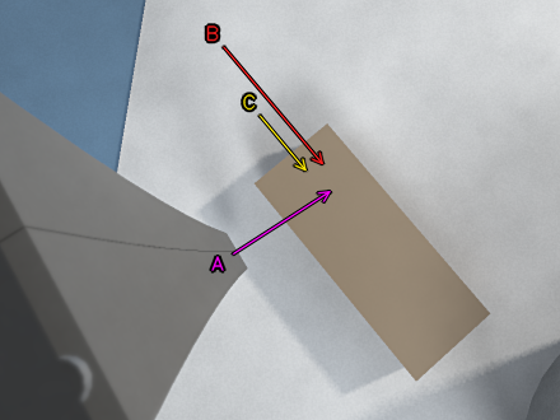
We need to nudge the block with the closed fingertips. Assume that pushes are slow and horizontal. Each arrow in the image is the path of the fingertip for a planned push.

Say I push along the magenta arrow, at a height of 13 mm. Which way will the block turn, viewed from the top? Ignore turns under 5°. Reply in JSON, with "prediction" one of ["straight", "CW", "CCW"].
{"prediction": "CW"}
